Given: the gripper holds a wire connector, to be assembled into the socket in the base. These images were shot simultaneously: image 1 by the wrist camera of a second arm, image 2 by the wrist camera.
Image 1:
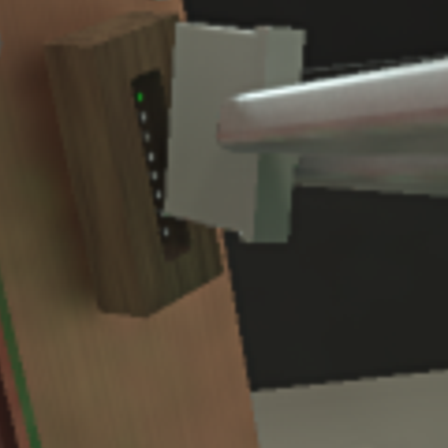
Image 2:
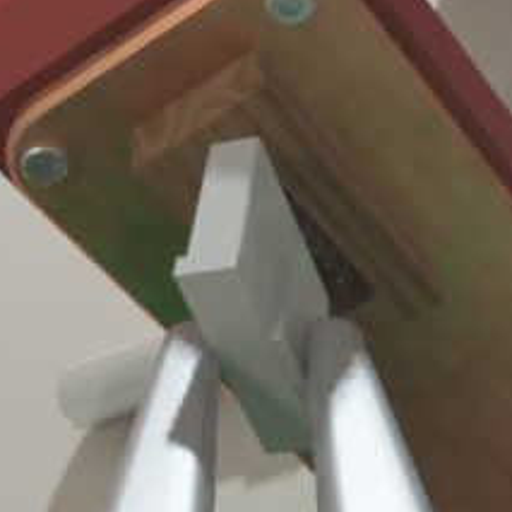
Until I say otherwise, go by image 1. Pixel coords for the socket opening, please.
(162, 167)
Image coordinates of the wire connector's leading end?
(184, 120)
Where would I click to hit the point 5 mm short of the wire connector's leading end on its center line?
(211, 125)
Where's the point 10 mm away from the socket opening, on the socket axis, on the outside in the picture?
(226, 172)
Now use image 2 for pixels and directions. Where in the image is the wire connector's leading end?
(272, 225)
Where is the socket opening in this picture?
(296, 238)
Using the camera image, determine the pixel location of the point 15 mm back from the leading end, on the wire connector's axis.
(254, 347)
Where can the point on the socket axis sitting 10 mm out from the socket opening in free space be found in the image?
(305, 305)
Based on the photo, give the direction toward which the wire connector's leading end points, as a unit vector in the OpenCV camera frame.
[0.11, -0.59, 0.80]
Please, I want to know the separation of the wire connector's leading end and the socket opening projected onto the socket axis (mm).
4.2 mm
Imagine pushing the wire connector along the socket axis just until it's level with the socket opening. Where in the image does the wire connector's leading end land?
(269, 198)
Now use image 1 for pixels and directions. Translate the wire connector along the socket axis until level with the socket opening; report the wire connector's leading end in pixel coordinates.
(158, 118)
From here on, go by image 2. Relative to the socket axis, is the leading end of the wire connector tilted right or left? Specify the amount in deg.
right, 11°
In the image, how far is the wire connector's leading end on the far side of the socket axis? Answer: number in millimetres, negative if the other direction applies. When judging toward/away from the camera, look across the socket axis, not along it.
-5.5
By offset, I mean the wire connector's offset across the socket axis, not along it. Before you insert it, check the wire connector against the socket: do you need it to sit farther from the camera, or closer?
Farther
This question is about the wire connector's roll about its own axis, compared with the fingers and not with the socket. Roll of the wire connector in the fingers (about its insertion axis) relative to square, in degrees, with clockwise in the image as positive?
-18°
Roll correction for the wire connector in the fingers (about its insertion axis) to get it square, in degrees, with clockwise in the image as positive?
18°
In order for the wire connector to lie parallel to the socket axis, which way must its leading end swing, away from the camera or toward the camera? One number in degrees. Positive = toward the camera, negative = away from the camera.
-6
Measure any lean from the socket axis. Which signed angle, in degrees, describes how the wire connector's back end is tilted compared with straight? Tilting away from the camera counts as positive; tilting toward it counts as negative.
+6°
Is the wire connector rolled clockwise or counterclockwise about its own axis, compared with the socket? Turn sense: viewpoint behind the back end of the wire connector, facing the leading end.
clockwise
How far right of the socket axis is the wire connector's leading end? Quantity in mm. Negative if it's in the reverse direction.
-2.2
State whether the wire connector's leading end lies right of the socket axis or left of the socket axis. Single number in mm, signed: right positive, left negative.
-2.2
